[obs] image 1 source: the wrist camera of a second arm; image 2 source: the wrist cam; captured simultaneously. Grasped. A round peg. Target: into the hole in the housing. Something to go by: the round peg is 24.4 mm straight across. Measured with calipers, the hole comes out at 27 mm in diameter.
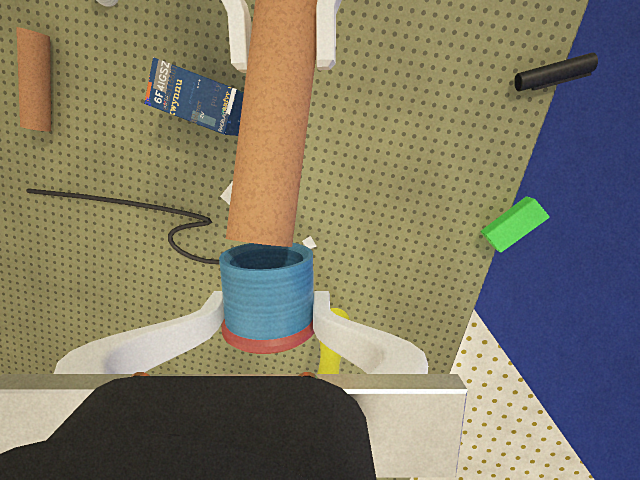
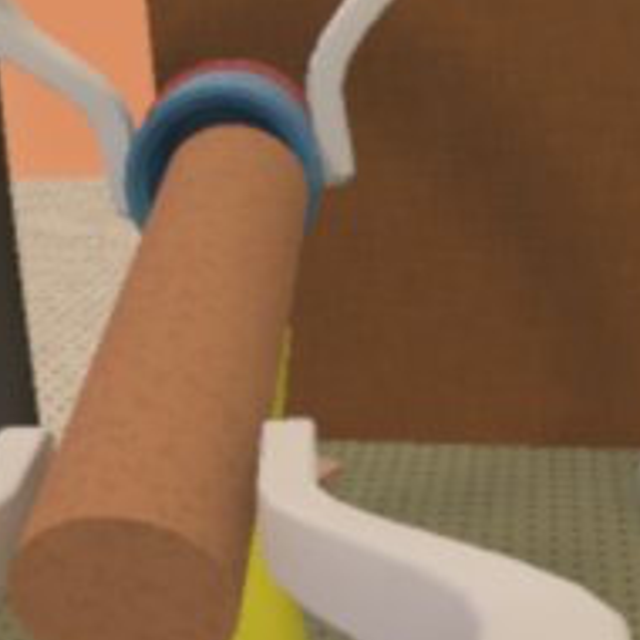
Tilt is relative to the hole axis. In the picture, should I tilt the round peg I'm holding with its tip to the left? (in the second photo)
Yes

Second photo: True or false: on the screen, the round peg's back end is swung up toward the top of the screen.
False

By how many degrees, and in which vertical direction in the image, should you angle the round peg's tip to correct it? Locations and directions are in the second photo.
17° down

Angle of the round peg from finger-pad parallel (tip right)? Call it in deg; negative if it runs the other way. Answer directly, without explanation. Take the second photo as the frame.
5
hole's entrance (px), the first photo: (266, 254)
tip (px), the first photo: (259, 242)
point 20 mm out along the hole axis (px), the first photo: (264, 200)
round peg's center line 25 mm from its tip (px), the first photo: (267, 175)
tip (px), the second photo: (236, 190)
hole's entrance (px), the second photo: (222, 183)
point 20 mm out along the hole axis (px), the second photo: (212, 208)
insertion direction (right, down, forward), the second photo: [0.00, -0.24, 0.97]
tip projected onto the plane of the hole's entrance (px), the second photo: (238, 185)
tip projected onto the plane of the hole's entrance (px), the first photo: (260, 253)
